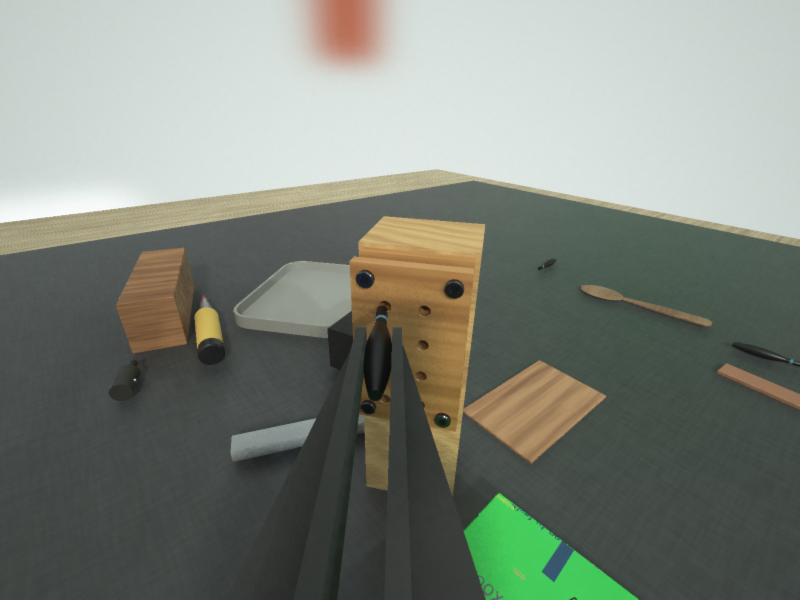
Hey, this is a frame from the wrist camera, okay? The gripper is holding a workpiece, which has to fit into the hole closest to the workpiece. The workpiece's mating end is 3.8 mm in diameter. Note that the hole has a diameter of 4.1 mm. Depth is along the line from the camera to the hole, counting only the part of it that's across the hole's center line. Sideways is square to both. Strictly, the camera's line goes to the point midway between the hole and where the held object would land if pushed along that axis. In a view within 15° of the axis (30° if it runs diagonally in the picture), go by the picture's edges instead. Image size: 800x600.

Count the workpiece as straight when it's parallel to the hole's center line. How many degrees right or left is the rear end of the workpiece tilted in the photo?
12° right.
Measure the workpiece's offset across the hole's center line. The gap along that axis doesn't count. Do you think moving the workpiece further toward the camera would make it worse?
No
